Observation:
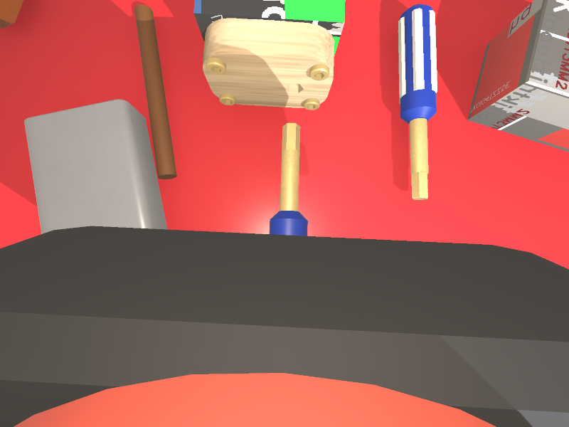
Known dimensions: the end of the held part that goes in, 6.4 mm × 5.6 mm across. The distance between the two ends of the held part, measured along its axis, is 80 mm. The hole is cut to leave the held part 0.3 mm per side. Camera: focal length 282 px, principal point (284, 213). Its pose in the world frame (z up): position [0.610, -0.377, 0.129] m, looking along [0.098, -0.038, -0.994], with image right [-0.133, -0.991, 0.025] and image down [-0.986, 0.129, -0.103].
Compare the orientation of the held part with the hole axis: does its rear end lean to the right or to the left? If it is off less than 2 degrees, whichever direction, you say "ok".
ok
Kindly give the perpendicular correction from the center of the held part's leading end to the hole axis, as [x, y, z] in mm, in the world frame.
[-0.1, -0.4, -0.8]
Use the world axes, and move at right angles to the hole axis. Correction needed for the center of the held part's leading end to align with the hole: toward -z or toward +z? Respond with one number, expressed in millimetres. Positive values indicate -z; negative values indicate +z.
1
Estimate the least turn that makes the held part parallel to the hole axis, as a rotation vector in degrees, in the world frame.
[0, 0, -1]
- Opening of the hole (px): (294, 88)
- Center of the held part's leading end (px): (291, 125)
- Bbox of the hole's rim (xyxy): [285, 83, 303, 93]
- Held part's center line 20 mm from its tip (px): (289, 179)
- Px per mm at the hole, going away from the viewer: 1.5
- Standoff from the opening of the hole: 15 mm
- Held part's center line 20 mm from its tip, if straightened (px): (289, 179)
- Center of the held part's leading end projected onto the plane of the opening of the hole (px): (293, 87)
